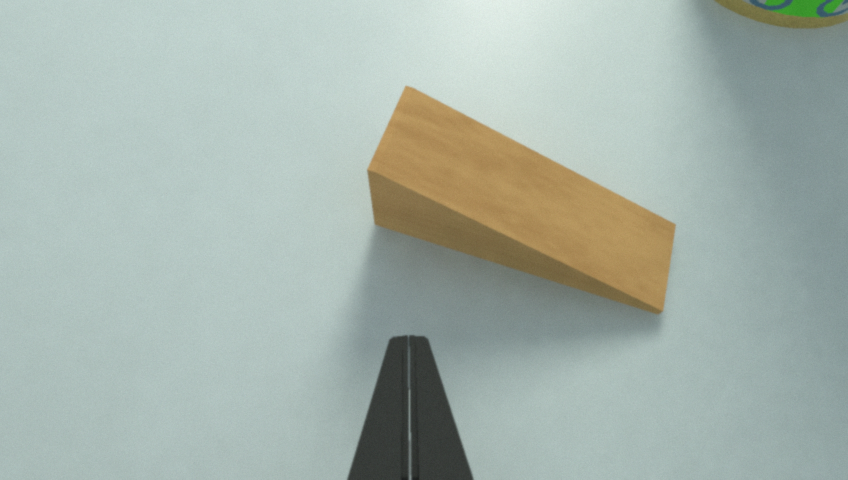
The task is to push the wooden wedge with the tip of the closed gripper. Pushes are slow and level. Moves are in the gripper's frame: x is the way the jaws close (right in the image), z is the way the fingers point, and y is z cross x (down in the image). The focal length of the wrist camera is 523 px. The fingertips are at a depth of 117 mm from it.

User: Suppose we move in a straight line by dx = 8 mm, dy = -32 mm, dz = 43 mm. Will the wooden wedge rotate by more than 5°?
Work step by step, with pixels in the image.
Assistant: The push goes from (408, 342) to (437, 144).
In the image, it goes mostly up.
The center of mass is at (491, 198). Projected to the push's height, it's at (494, 189).
The push's line passes left of the center of mass.
Pushing up, left of the center of mass, turns it clockwise.
Answer: Yes
